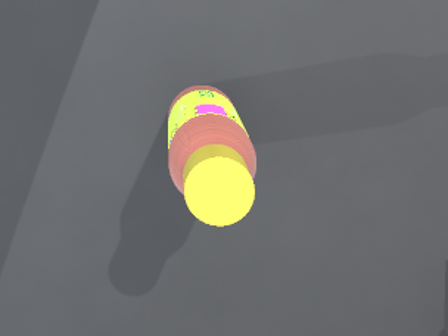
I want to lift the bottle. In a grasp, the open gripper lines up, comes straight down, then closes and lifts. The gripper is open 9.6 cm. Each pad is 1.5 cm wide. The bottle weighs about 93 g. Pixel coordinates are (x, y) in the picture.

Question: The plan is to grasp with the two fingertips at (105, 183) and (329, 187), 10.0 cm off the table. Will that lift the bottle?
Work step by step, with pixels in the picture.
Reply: Way in: clear.
The fingers overlap it by 2.0 cm from their tips.
Width at the pads: 2.7 cm
Once gripped, the pads press on it head-on.
Weight: about 93 g
Center of mass: (208, 144), 0.4 cm horizontally from the middle of where it's gripped
The pads can hold that.
Answer: Yes
